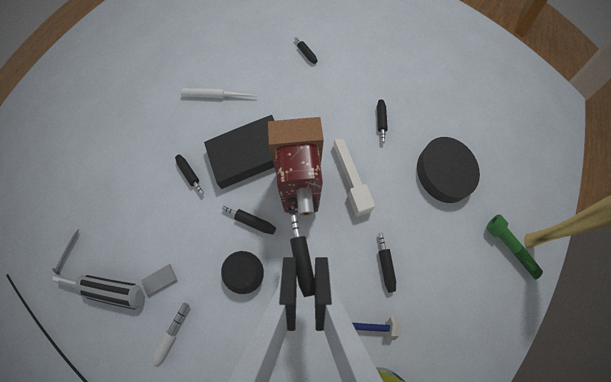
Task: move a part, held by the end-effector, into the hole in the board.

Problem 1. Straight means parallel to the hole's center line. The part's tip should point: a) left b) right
b

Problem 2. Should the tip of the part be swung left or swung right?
It should be swung right.

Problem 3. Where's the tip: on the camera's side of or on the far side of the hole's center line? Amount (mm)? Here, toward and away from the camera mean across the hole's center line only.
Can't tell exactly from this view: probably between 7 mm to the camera's side and 3 mm to the far side. I'd look again from closer, or from another side.

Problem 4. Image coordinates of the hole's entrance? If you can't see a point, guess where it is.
(306, 213)

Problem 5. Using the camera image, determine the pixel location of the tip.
(293, 215)

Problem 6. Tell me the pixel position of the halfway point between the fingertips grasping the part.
(305, 272)

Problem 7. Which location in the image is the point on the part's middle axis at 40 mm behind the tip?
(306, 283)

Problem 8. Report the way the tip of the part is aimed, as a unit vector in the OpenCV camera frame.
[-0.19, -0.91, 0.37]

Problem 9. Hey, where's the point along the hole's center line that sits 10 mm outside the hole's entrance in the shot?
(307, 230)

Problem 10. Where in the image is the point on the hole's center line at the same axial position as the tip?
(306, 216)

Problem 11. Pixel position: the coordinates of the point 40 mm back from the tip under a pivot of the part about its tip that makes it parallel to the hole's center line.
(299, 284)

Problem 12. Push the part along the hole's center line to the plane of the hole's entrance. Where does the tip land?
(293, 212)

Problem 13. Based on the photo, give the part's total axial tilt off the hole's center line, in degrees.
6°
